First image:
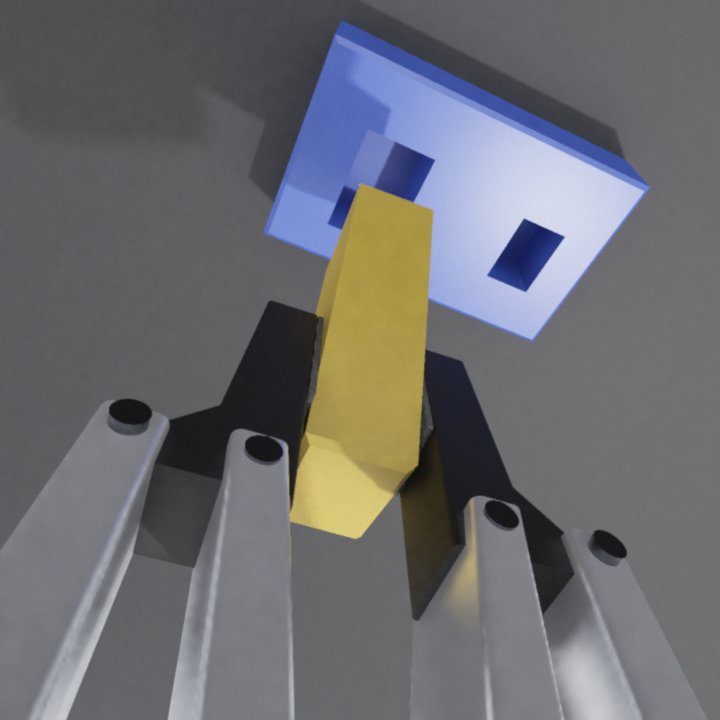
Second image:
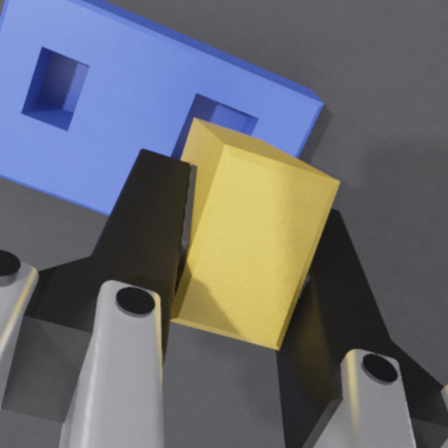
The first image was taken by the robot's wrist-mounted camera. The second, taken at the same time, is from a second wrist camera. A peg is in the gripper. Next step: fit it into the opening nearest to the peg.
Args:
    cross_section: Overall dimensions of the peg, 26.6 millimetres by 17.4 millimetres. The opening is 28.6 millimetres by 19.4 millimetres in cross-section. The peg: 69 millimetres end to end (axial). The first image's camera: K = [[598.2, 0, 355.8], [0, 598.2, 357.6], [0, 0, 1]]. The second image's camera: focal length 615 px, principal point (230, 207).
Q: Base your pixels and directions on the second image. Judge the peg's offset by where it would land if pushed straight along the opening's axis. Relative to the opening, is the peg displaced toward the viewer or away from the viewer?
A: Toward the viewer
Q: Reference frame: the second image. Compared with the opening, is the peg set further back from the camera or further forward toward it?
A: Further forward
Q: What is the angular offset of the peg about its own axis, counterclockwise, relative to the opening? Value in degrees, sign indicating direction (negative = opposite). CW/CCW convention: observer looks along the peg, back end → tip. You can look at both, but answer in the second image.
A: 4
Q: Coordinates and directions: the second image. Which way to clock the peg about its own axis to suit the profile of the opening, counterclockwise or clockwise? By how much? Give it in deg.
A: Clockwise, 4°
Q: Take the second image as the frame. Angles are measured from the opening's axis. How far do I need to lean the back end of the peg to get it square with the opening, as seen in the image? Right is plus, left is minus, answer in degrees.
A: -5°
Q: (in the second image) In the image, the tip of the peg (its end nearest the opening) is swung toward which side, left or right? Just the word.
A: left
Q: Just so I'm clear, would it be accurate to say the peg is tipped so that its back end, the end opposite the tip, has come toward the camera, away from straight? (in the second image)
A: Yes
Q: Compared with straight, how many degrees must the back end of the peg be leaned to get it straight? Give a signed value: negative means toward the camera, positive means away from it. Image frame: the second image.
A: +10°
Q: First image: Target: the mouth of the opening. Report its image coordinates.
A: (379, 193)
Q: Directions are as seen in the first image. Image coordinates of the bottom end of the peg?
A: (377, 239)
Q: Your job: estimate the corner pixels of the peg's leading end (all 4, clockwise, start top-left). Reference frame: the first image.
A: (364, 186), (426, 209), (388, 284), (332, 265)
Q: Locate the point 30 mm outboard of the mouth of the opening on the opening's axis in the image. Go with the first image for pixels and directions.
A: (376, 242)
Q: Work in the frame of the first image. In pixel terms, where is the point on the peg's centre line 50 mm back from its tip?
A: (350, 403)
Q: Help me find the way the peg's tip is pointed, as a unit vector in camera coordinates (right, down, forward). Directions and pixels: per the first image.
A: [0.12, -0.73, 0.67]
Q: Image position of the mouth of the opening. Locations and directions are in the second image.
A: (208, 150)
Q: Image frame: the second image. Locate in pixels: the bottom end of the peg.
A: (210, 178)
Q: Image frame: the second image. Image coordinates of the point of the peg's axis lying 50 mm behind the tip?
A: (236, 223)
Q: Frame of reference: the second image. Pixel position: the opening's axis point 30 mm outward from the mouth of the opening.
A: (211, 185)
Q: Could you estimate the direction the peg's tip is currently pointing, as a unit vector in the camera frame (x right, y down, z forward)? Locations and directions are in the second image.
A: [-0.12, -0.20, 0.97]
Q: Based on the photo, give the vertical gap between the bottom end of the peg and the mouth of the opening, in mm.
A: 26.9 mm
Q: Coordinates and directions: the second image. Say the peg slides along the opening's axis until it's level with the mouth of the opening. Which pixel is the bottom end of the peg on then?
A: (208, 148)
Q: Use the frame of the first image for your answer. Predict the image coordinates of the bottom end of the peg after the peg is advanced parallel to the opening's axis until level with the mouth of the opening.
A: (379, 195)
